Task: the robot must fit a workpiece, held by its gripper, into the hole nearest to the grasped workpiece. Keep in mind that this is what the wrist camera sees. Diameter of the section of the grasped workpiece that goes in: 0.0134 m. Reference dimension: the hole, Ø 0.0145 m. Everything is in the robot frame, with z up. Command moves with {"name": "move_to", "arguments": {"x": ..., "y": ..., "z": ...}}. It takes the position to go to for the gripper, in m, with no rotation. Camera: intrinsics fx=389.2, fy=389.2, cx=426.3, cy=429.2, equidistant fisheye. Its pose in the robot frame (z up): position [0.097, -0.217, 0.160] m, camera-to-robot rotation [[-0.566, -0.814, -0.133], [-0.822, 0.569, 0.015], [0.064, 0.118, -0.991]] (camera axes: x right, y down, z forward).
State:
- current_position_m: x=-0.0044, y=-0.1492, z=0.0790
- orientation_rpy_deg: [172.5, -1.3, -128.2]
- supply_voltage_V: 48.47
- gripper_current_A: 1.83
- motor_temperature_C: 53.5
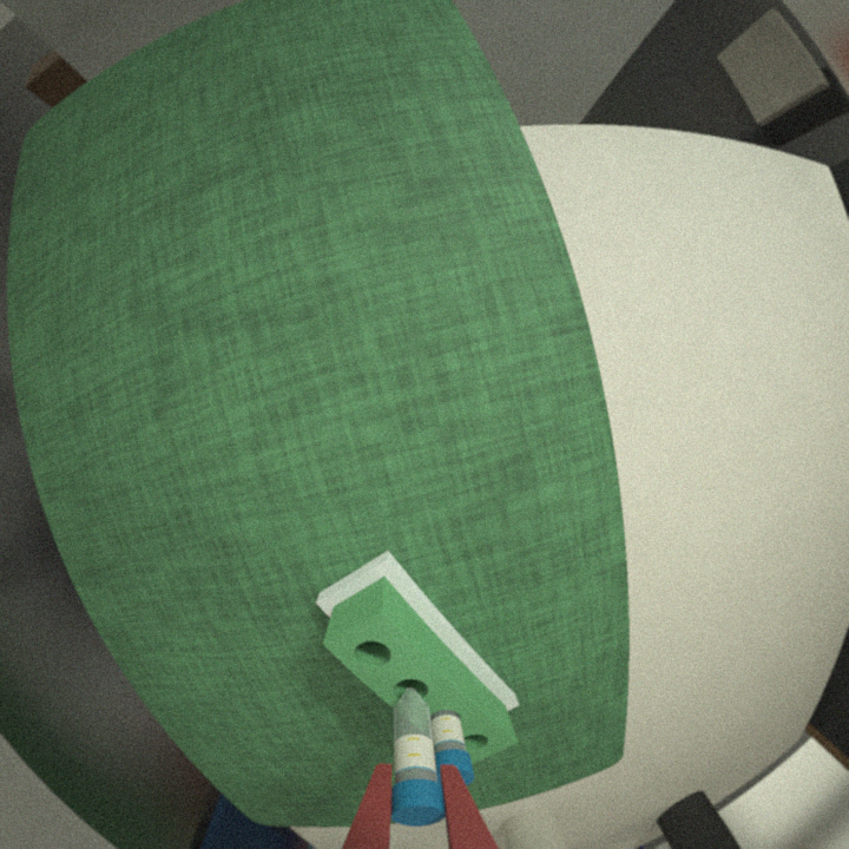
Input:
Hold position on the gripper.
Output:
{"name": "move_to", "arguments": {"x": -0.0044, "y": -0.1492, "z": 0.0790}}

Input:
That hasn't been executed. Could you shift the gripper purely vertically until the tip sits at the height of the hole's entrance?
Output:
{"name": "move_to", "arguments": {"x": -0.0044, "y": -0.1492, "z": 0.0788}}

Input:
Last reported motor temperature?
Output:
53.5 C
